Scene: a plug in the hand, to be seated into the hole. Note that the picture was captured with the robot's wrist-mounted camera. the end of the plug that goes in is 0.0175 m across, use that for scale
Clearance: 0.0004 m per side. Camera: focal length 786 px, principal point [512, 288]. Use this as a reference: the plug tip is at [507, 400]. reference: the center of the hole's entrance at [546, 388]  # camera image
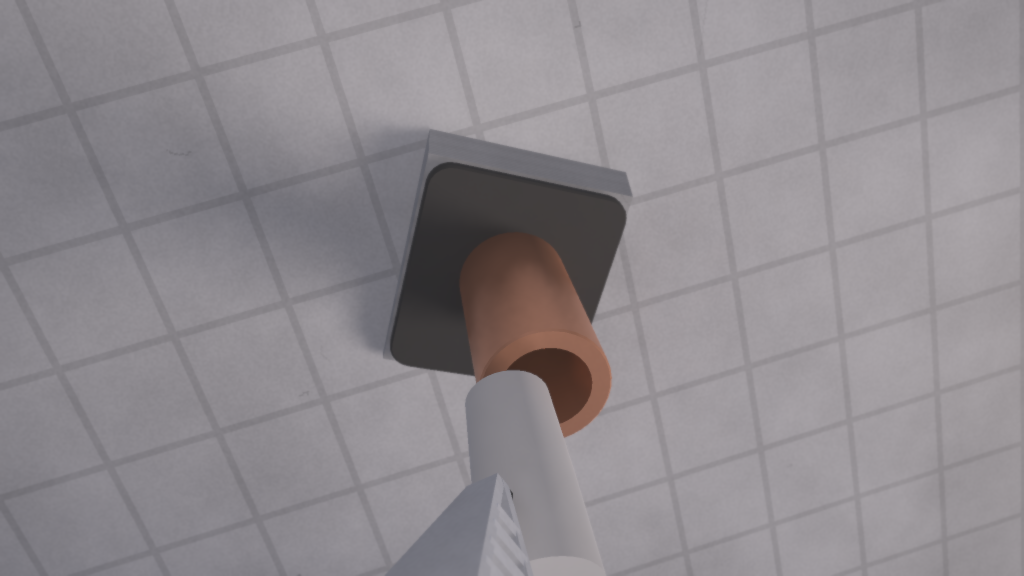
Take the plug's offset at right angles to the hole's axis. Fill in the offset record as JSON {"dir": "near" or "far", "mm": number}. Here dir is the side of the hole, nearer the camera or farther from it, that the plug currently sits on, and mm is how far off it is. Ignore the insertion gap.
{"dir": "near", "mm": 3.4}
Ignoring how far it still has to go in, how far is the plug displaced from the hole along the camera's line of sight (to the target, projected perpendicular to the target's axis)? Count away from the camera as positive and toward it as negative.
-3.4 mm
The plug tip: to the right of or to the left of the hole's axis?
left
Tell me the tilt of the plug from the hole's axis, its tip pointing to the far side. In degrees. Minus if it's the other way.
-12
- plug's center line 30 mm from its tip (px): [535, 541]
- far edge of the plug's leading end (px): [515, 427]
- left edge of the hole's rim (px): [500, 401]
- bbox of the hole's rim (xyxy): [499, 347, 592, 427]
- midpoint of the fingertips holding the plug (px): [529, 537]
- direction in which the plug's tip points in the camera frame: [-0.15, -0.62, 0.77]
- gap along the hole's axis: 5.3 mm
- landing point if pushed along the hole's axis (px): [503, 385]
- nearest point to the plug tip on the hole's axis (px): [551, 404]
